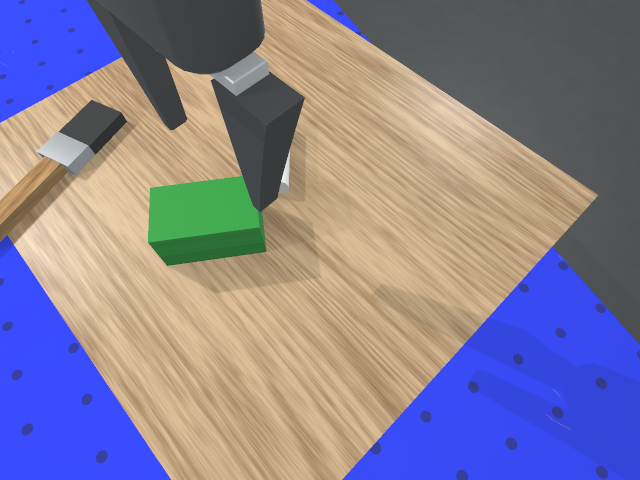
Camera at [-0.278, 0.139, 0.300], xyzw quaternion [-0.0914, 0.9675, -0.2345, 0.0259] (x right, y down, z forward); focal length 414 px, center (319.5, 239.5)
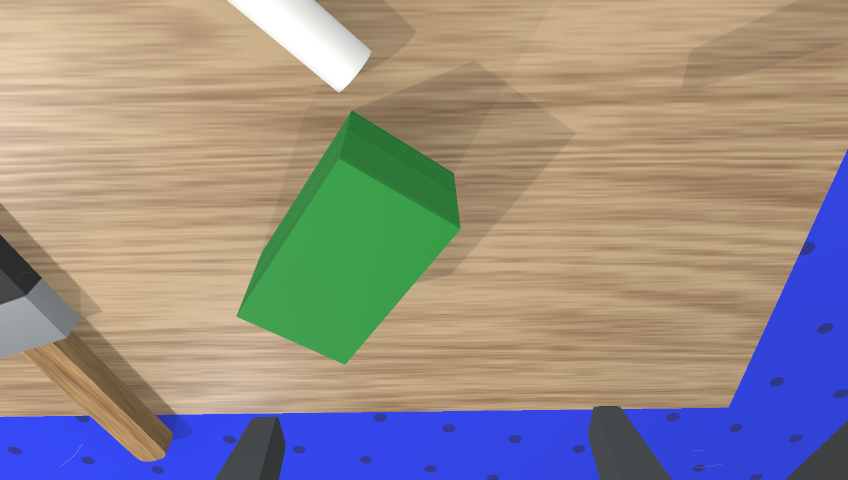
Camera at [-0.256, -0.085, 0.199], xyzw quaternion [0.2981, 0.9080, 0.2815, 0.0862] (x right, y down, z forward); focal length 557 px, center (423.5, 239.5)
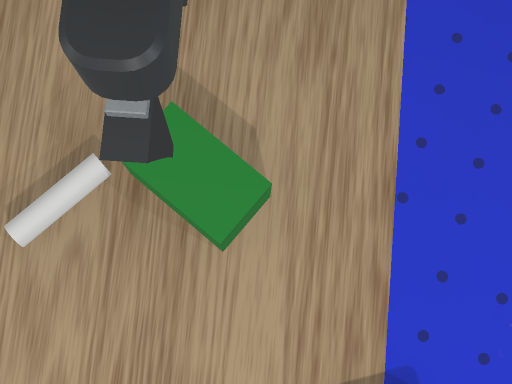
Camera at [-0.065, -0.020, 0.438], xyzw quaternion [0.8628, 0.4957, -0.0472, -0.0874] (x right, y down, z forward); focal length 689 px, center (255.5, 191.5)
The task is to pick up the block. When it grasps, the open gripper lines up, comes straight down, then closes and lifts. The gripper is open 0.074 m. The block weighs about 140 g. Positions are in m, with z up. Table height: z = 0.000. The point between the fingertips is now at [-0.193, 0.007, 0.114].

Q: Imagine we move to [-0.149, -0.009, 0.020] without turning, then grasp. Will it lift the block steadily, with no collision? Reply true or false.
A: false

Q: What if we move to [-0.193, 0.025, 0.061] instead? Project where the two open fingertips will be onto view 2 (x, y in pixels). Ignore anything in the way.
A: [352, 323] and [574, 315]

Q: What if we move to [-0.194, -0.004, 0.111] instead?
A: [249, 396] and [566, 385]

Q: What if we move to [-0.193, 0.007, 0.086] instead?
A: [301, 345] and [564, 336]

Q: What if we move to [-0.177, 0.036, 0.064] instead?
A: [334, 368] and [548, 362]

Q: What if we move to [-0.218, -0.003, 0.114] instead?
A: [329, 363] and [670, 352]

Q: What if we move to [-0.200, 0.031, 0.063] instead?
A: [378, 327] and [602, 320]
